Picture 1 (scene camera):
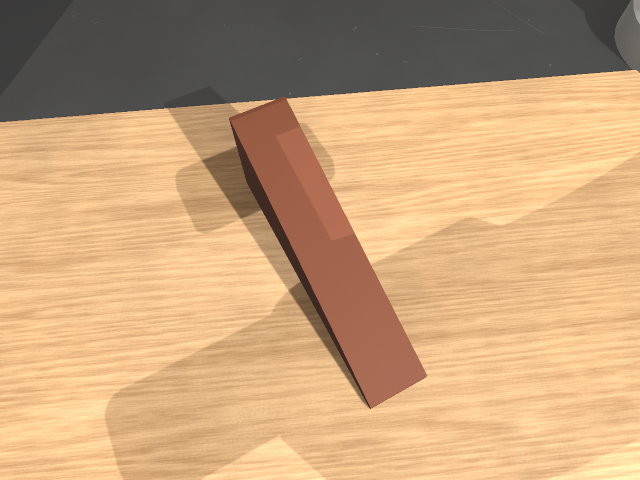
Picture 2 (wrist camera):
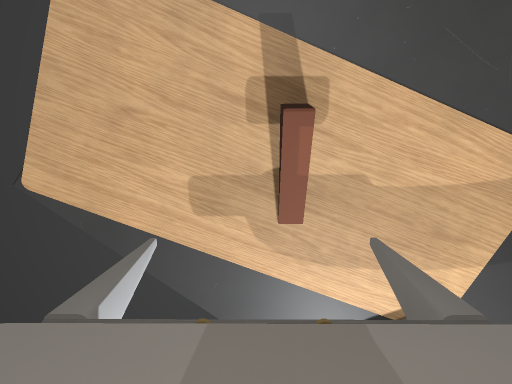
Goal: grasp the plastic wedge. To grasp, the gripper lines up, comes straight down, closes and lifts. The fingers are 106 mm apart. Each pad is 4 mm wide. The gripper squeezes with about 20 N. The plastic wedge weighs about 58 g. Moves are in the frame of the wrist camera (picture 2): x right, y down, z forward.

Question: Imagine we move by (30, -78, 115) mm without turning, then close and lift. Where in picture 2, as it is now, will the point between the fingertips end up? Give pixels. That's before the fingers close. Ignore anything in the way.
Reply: (295, 128)

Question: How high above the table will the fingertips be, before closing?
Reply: 16 mm

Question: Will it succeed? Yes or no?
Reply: Yes
